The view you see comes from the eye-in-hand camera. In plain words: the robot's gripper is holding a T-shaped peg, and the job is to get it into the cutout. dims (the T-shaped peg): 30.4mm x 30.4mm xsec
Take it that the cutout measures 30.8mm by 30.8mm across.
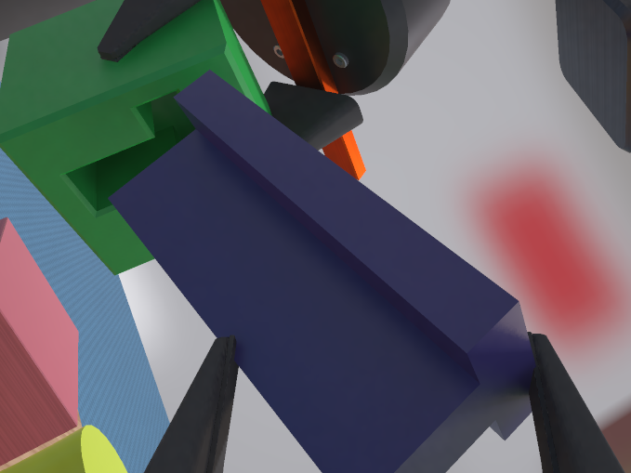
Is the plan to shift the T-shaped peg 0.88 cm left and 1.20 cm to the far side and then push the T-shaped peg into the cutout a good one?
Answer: Not yet. Tilt the T-shaped peg's tail end 20.1° left and 6.9° to the far side, pivoting on its leading end. Roll it 4.5° clockwise, as seen from its tail end. Then make that move, and guide it straight in.

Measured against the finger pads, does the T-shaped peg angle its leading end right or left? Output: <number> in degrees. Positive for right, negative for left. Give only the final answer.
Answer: -38.3
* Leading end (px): [186, 169]
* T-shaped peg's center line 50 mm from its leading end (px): [326, 309]
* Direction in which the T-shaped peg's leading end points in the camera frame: [-0.62, -0.47, 0.63]
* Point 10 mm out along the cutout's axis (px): [146, 197]
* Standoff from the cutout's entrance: 1.66 cm
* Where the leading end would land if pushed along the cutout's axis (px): [178, 123]
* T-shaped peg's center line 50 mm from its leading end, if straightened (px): [221, 370]
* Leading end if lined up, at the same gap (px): [148, 217]
